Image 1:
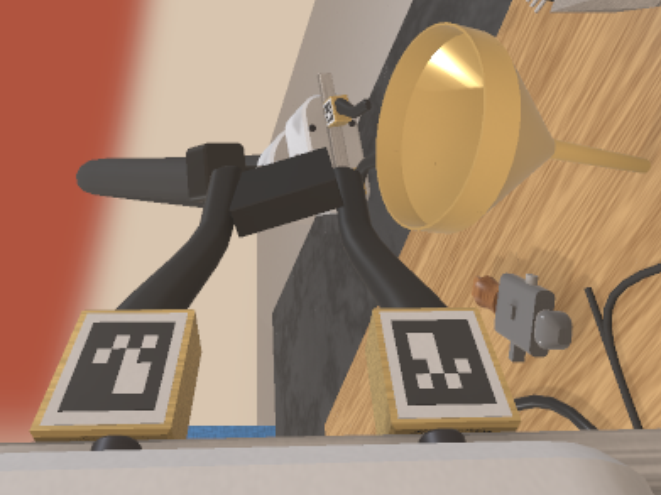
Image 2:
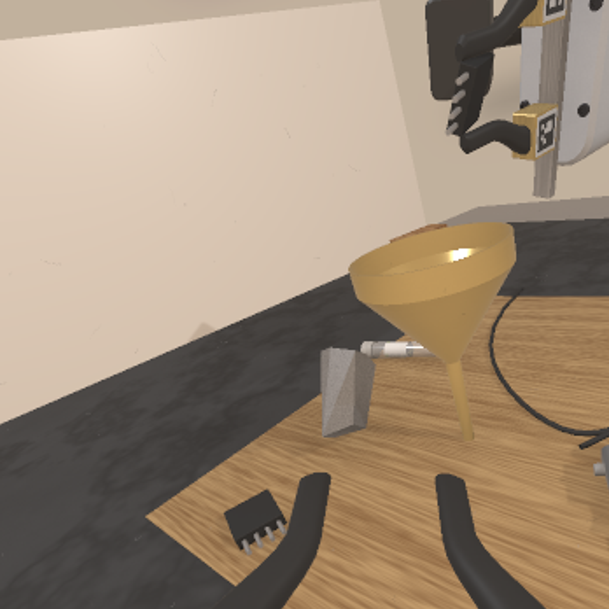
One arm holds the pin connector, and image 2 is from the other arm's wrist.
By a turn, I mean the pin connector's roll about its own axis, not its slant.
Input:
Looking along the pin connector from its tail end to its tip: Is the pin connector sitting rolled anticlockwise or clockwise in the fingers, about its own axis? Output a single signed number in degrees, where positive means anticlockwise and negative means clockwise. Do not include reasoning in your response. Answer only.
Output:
18

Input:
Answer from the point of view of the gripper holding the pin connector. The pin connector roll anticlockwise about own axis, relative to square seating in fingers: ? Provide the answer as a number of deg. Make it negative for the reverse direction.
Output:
18

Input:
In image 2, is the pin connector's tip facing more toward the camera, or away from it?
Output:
Toward

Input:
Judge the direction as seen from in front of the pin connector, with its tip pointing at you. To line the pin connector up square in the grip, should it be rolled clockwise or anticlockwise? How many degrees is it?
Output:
18 degrees anticlockwise
